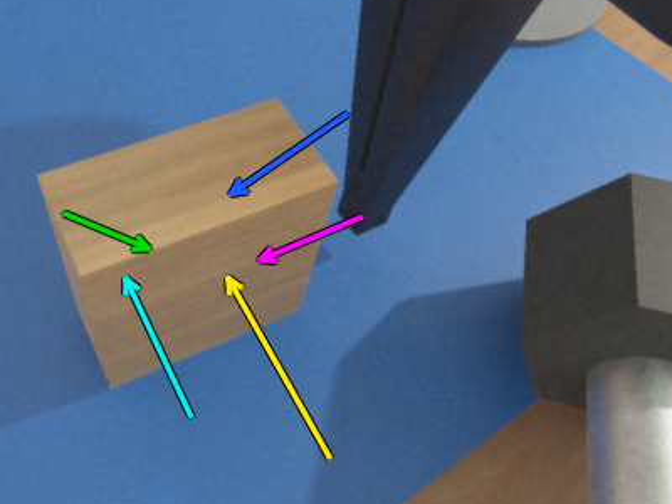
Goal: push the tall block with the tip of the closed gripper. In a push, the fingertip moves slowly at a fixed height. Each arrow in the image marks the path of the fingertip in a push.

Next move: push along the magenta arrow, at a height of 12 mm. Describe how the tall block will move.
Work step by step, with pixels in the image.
The push goes from [361, 217] to [260, 259].
In the image, it goes mostly left.
The center of mass is at [188, 253]. Projected to the push's height, it's at [188, 290].
The push's line passes through the center of mass.
Pushing left, through the center of mass, slides it with almost no turn.
Answer: It slides along with almost no turn.
